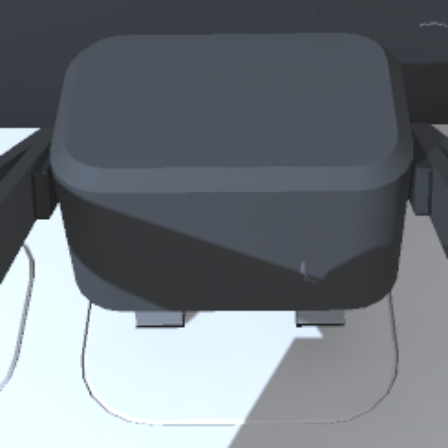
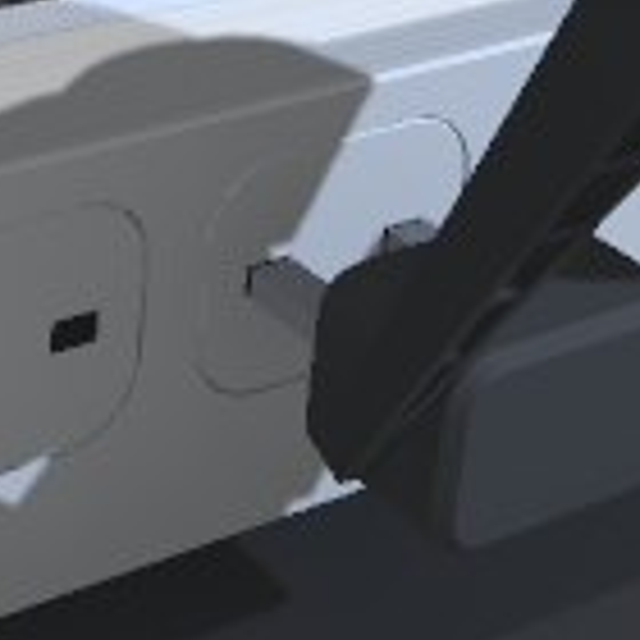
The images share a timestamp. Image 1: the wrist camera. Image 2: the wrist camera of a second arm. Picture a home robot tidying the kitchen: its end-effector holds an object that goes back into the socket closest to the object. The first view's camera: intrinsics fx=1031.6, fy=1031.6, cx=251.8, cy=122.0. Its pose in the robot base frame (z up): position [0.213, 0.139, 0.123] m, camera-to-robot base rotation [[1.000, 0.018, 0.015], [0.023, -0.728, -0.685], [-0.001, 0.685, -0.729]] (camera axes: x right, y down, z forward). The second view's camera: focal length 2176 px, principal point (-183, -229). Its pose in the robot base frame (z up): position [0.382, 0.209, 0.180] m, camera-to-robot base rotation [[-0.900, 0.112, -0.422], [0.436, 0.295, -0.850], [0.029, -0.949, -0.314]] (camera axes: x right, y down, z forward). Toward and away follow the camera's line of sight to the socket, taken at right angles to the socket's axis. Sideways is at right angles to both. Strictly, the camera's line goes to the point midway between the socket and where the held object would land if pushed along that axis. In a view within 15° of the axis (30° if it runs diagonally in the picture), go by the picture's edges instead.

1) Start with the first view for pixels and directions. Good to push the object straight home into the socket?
Yes. It's lined up and straight, so slide it straight in.
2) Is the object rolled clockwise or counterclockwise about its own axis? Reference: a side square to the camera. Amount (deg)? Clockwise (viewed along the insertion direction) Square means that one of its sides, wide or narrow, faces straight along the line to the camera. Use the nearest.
clockwise, 2 degrees
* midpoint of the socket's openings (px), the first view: (240, 314)
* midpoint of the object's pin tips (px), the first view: (240, 314)
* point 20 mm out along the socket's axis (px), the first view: (236, 218)
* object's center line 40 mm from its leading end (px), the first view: (232, 100)
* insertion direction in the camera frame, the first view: [0.01, 0.73, 0.68]
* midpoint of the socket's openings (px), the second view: (335, 256)
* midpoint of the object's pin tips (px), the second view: (336, 255)
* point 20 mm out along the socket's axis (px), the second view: (447, 336)
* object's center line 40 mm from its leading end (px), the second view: (577, 425)
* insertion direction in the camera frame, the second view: [-0.47, -0.29, 0.83]
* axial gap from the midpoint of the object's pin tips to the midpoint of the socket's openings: 0.2 mm
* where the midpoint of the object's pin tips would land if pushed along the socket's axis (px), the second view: (335, 254)
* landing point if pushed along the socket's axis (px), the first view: (240, 315)
